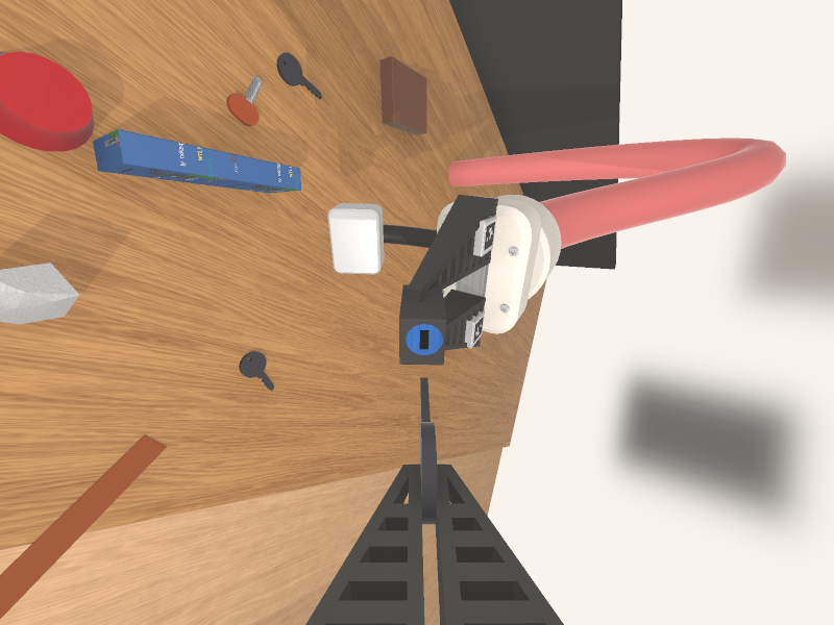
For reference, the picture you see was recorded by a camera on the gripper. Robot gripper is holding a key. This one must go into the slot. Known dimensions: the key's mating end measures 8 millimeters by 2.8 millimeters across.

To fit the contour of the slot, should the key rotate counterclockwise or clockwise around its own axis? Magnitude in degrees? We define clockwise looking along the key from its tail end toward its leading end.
0°

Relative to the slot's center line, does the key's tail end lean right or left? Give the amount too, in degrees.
1° right

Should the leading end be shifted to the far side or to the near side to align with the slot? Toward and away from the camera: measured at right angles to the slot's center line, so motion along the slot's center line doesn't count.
near side

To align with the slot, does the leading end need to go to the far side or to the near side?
near side

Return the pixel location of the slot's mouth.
x=424, y=339

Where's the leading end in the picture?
x=423, y=380

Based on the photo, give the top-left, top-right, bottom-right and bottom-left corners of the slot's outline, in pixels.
x=420, y=330, x=429, y=330, x=428, y=349, x=419, y=349

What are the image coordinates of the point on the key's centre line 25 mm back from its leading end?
x=425, y=432

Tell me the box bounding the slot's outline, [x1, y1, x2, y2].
[419, 330, 429, 349]

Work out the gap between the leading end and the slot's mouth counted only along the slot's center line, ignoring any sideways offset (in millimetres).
5.8
